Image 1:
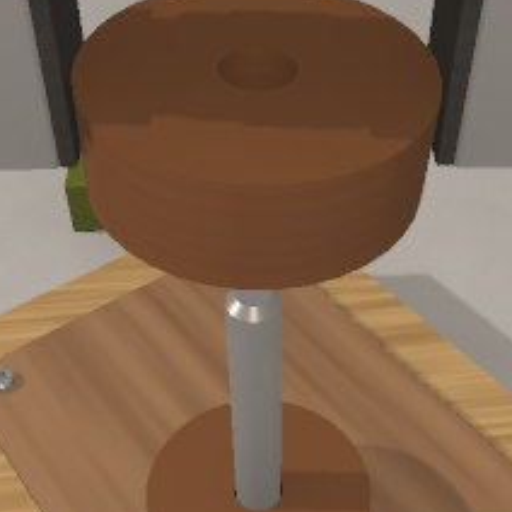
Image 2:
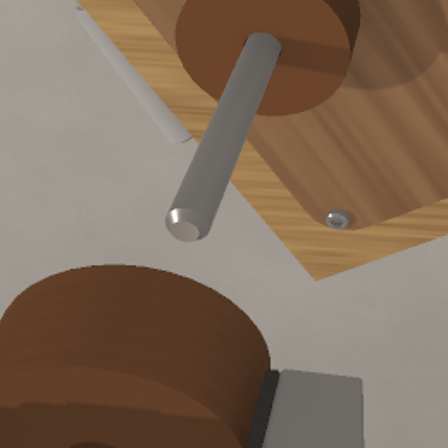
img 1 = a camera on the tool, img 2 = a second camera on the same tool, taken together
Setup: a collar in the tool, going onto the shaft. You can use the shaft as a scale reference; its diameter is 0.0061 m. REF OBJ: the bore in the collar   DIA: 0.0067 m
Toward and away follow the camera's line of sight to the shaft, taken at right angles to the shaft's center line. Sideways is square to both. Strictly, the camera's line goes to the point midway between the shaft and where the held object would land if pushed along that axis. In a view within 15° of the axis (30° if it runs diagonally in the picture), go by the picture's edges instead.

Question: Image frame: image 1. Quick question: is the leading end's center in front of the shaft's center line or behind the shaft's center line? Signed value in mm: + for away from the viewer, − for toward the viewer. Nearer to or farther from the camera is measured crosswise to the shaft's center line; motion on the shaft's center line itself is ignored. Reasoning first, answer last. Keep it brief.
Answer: Image 1: leading end at (254, 173), shaft at (253, 294)
Image 2: leading end at (137, 354), shaft at (184, 231)
Let g be the gap along the axis, d the offset away from image 1's camera, and s the offset to the right in image 1
s ≈ 0.4 mm
In image 1 it looks 11.1 mm out along the axis: 0.7 g + 0.71 d = 11.1
In image 2 it looks 13.1 mm out along the axis: 0.8 g - 0.58 d - 0.17 s = 13.1
Solving: g = 16.2 mm, d = -0.3 mm
So: -0.3
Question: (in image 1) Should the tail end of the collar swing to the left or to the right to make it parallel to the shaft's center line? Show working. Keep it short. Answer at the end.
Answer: Leading end at (254, 173)
10 mm back along its center line: (257, 79)
If it were straight, that would be at (252, 78)
The difference has a component of 4.6 px to the right
At about 11.87 px/mm, that's 4.6 / 11.87 = 0.4 mm
Its tail end leans asin(0.4 / 10) = 2° that way, so its leading end points to the left
So: Left
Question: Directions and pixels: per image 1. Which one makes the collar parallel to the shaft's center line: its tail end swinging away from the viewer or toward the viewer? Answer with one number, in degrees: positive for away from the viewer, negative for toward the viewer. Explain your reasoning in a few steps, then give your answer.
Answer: If it were straight, the collar would be seen about 52° from end-on
It's seen about 52° from end-on
Its tail end leans 52 - 52 = 0°
So: 0
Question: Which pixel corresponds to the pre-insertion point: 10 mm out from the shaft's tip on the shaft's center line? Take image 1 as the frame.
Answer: (251, 222)
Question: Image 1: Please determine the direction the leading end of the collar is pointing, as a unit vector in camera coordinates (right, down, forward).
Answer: [-0.03, 0.69, 0.72]
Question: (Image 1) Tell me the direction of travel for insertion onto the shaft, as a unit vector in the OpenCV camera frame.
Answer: [0.01, 0.70, 0.71]
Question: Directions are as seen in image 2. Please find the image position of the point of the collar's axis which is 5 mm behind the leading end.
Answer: (120, 399)
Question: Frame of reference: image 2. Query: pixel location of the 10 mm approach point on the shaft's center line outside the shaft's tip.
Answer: (154, 301)
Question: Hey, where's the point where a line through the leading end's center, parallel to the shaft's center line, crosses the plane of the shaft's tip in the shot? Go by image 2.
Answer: (187, 234)
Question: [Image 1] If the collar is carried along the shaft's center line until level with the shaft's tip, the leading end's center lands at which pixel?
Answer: (257, 296)
